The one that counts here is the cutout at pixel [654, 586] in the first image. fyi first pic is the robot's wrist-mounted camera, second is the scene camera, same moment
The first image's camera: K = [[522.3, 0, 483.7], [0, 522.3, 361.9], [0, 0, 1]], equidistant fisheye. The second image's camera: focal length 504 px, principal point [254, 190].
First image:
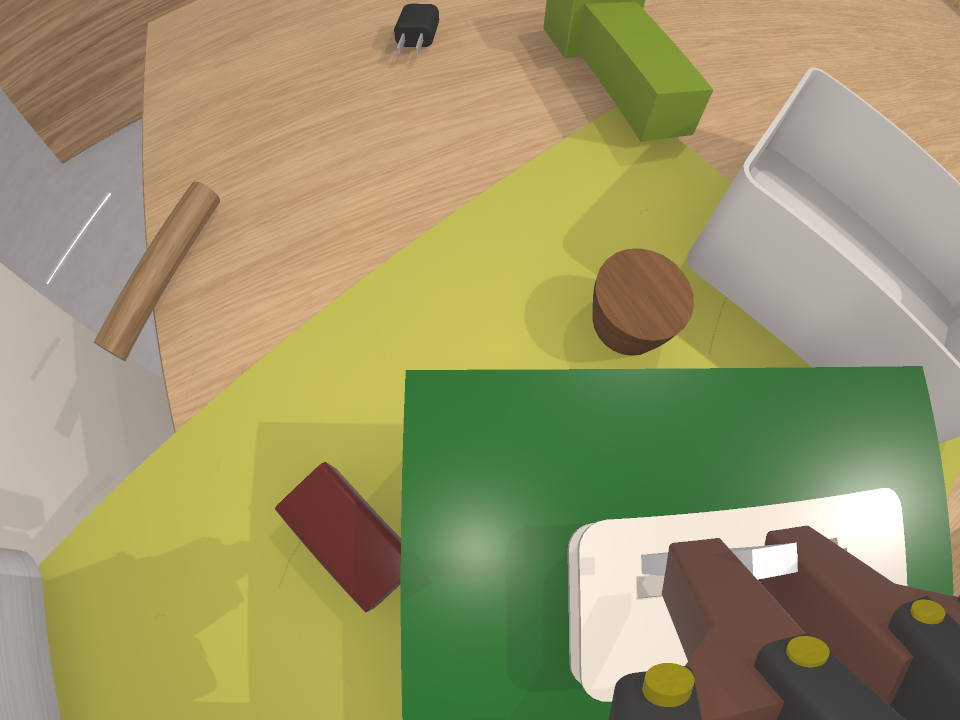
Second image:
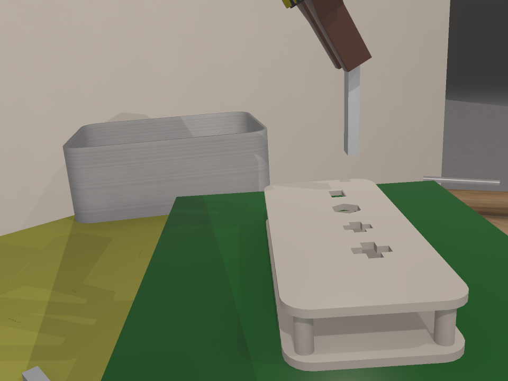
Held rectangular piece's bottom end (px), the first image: [658, 562]
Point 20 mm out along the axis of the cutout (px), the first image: [685, 591]
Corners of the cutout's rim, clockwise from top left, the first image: [637, 577], [671, 574], [671, 595], [637, 598]
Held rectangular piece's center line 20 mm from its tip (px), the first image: [698, 563]
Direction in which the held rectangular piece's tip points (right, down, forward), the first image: [-0.06, 0.35, 0.93]
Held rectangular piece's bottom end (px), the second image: [351, 152]
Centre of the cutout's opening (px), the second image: [337, 193]
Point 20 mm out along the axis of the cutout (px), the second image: [336, 143]
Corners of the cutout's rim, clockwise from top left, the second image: [328, 190], [341, 189], [346, 196], [332, 197]
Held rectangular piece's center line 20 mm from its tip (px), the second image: [351, 102]
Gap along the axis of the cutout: 15.1 mm
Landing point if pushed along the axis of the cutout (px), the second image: [351, 189]
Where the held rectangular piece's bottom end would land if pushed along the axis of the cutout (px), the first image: [637, 561]
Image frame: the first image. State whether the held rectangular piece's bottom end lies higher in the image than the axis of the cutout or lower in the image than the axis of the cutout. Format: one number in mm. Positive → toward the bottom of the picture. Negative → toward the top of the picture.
-5.6
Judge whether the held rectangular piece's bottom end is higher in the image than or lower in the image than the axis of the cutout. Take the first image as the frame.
Higher
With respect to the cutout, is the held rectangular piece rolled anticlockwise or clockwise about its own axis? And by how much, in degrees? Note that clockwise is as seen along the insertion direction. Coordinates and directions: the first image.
0°
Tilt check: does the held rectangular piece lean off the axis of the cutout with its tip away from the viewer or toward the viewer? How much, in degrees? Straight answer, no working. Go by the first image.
2° toward
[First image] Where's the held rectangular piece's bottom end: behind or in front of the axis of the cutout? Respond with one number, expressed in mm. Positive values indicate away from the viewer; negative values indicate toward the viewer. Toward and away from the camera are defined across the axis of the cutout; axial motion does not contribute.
-5.4
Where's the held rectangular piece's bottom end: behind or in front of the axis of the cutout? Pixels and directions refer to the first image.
In front
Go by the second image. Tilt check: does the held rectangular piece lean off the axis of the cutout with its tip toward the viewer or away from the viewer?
Away
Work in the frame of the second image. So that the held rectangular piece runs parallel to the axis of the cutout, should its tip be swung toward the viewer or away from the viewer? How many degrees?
2° toward
